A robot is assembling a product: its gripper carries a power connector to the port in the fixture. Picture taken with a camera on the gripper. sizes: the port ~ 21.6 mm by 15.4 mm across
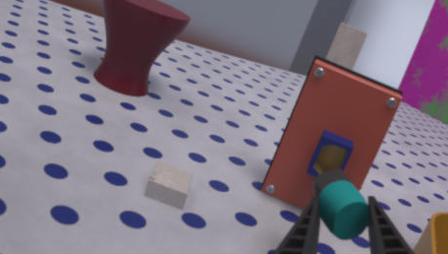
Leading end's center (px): (325, 187)
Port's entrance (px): (329, 161)
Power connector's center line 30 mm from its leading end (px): (351, 221)
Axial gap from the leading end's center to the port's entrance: 40 mm
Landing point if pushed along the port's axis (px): (329, 162)
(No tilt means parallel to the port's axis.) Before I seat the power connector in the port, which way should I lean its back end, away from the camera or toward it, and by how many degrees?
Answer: Toward the camera, by 9 degrees.
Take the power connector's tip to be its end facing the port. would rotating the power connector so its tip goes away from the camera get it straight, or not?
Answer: yes
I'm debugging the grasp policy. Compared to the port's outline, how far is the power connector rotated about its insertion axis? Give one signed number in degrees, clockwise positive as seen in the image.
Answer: -23°
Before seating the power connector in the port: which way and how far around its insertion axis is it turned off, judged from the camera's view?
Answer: counterclockwise 23°
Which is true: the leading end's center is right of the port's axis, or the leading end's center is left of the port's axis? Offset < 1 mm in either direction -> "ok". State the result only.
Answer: ok
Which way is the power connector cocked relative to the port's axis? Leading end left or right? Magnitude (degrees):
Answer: Left, 27 degrees
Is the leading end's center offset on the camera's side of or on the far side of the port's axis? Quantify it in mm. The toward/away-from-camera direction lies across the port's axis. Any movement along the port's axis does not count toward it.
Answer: Far side, 1 mm
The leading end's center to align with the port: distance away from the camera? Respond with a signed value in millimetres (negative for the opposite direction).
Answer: -1
